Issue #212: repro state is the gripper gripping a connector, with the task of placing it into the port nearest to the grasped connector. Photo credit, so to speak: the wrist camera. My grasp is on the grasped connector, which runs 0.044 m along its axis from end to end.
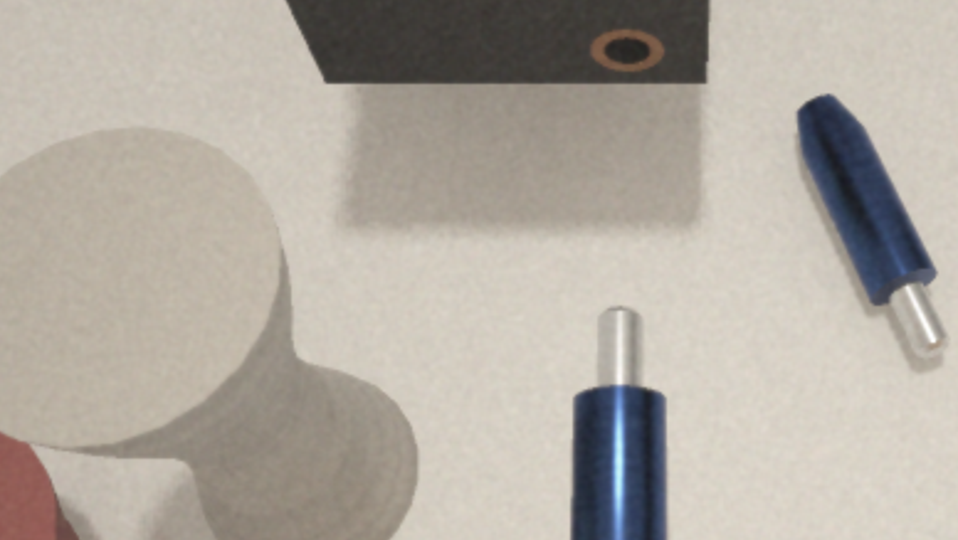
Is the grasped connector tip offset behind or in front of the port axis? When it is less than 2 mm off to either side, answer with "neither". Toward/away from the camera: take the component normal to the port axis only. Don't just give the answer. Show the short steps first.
Leading end at (620, 312), port at (627, 50)
Gap along the axis ≈ 36.5 mm
Pushed straight in, it lands at (626, 55)
Its miss has a component of 4.6 px away from the viewer
Scale that way ≈ 4.27 px/mm
Offset = 4.6 / 4.27 = 1.1 mm
Answer: neither
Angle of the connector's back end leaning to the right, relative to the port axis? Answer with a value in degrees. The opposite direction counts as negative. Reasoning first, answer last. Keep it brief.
Leading end at (620, 312)
20 mm back along its center line: (619, 475)
If it were straight, that would be at (616, 475)
The difference has a component of 2.7 px to the right
At about 8.83 px/mm, that's 2.7 / 8.83 = 0.3 mm
Its back end leans asin(0.3 / 20) = 1° that way, so its leading end points to the left
Answer: 1
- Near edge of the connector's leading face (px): (620, 306)
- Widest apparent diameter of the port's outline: 47 px
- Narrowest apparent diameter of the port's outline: 27 px
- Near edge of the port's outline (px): (627, 37)
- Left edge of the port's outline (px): (603, 50)
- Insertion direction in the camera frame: [0.00, -0.91, 0.41]
